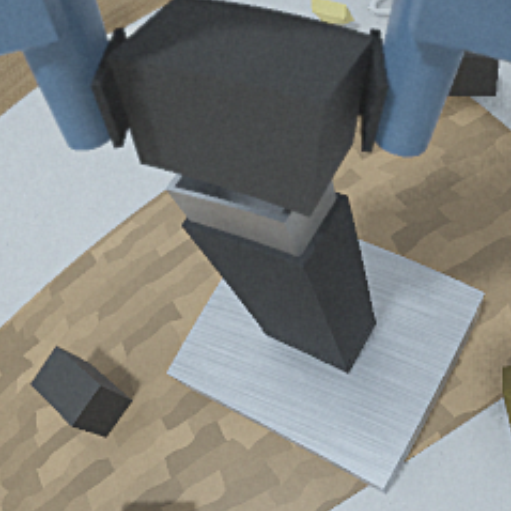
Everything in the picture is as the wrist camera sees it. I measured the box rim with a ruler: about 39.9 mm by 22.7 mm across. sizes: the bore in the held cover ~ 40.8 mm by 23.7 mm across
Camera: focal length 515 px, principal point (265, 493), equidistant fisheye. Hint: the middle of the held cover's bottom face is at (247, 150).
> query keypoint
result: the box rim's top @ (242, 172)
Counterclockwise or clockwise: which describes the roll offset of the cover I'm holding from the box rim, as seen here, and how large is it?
Counterclockwise, 5°.
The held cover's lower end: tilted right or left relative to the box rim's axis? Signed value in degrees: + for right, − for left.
-15
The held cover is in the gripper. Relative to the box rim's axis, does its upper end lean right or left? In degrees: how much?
right, 15 deg
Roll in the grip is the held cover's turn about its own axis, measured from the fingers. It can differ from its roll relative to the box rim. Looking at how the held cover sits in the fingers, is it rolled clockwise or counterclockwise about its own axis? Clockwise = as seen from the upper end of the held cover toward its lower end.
clockwise
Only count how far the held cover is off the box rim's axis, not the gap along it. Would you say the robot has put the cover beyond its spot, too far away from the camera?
No
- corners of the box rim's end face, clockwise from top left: (206, 132), (326, 159), (284, 223), (165, 189)
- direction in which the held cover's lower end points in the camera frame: [0.01, 0.10, 1.00]
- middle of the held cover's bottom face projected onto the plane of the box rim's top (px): (262, 182)
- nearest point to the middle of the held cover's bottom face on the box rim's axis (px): (225, 141)
